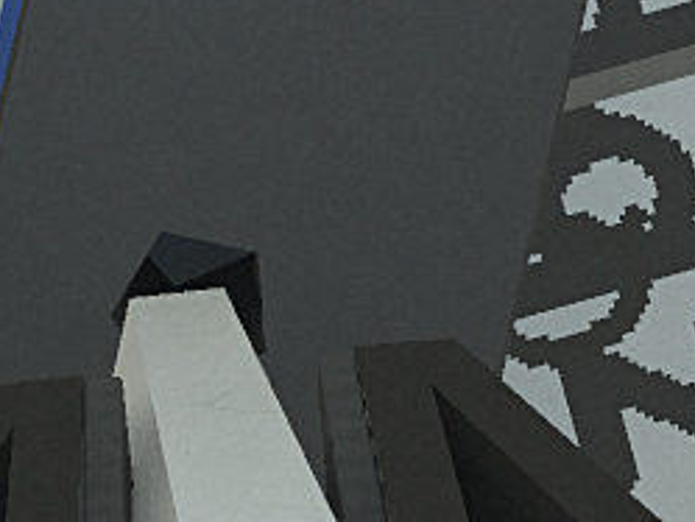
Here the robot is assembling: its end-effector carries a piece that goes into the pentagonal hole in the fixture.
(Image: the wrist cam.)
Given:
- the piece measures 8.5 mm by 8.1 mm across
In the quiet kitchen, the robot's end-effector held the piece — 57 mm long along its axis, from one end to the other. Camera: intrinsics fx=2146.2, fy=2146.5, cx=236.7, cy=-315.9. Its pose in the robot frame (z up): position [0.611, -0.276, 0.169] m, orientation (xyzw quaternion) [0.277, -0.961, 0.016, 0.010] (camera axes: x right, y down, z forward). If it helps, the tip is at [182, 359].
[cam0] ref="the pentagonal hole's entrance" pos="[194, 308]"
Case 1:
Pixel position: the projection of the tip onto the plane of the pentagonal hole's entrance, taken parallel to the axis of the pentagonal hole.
[182, 295]
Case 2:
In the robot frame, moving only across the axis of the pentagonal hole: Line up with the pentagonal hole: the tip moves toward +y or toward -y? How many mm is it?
+y, 0.3 mm
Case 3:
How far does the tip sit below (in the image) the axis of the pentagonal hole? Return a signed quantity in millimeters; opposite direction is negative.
-0.8
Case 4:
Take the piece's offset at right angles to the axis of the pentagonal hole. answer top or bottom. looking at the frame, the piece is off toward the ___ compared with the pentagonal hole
top
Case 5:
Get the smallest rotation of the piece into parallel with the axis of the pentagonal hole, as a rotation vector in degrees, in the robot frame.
[-6, 0, 0]
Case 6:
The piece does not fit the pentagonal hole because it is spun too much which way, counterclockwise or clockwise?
counterclockwise
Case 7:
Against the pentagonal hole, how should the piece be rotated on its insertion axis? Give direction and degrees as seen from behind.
Clockwise 19°
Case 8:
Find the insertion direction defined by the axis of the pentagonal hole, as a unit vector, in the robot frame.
[0.00, 0.00, -1.00]
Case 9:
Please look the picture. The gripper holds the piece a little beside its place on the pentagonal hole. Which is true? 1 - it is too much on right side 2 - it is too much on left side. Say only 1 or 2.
2
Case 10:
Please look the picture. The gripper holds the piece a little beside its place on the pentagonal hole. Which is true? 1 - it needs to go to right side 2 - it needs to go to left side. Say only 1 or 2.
1
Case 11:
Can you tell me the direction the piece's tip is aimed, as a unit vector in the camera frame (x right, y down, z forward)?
[-0.09, 0.11, 0.99]
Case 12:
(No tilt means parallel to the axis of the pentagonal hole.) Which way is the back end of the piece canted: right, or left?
It's canted right.
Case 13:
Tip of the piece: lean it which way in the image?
Right
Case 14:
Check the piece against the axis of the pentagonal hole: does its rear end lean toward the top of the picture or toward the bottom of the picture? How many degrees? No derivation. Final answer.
Up, 5°
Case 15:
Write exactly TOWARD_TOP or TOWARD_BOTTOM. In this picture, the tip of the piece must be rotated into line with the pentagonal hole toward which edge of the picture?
TOWARD_TOP
